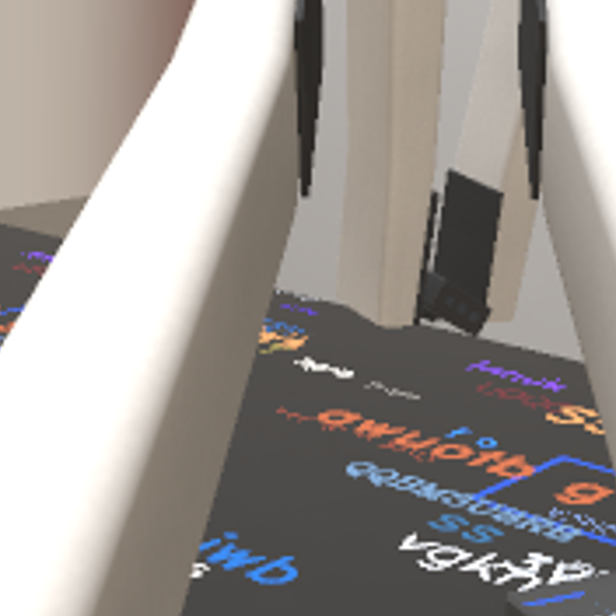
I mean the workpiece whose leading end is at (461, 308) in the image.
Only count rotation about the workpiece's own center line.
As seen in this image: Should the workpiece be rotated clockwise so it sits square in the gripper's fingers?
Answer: No
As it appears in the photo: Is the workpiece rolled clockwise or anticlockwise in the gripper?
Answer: Clockwise
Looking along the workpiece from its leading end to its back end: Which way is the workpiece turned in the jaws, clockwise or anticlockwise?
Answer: Clockwise
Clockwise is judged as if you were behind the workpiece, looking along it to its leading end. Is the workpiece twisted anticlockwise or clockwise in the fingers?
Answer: Anticlockwise
